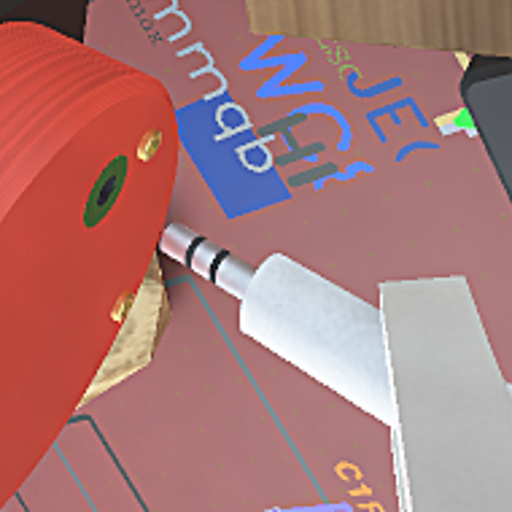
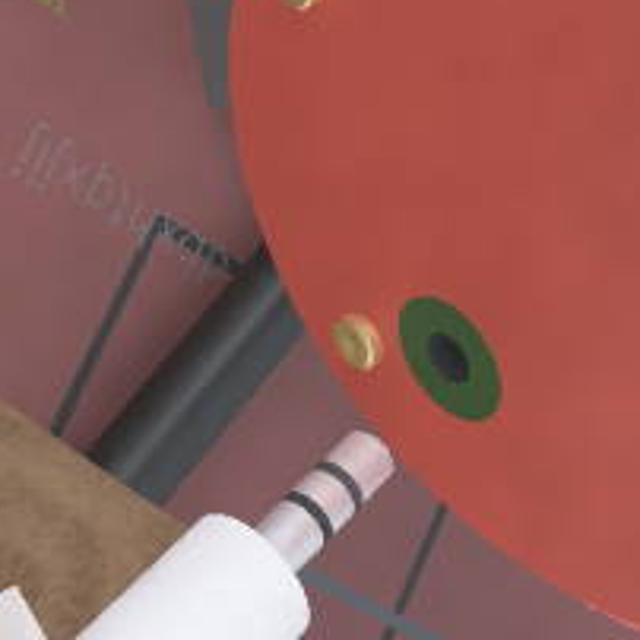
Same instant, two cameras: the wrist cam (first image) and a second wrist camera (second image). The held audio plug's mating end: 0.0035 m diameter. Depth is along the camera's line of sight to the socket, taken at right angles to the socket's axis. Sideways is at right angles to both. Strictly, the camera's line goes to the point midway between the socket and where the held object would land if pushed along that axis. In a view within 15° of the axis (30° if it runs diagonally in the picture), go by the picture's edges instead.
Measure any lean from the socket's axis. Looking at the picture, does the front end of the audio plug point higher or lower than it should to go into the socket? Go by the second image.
higher
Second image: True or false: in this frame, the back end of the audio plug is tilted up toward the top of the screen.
False
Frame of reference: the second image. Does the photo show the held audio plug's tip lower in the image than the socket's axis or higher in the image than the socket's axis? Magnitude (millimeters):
3.3 mm lower
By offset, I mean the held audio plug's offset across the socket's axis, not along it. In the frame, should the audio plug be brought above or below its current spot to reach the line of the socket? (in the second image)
Above
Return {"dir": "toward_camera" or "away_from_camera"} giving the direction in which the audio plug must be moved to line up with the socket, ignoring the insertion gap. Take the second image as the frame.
{"dir": "away_from_camera"}
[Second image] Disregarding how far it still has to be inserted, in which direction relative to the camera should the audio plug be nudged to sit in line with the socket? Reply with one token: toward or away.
away
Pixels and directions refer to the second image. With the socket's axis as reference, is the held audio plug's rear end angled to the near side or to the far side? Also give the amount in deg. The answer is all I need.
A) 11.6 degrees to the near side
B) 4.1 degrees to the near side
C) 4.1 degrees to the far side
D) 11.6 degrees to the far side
B
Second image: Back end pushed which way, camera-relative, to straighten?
Away from the camera.
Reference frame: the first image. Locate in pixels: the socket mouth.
[106, 190]
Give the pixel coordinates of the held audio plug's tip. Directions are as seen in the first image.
[167, 234]
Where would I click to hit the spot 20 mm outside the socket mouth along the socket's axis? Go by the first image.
[247, 265]
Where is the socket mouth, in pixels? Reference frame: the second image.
[448, 358]
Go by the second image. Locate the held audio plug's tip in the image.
[374, 449]
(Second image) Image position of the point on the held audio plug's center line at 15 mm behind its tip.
[241, 583]
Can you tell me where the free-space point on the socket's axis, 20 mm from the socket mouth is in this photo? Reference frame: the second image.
[231, 456]
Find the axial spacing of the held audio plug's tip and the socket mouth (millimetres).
10.6
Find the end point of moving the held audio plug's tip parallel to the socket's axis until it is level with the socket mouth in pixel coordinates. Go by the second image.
[487, 396]
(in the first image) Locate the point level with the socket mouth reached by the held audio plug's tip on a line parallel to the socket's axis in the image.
[92, 194]
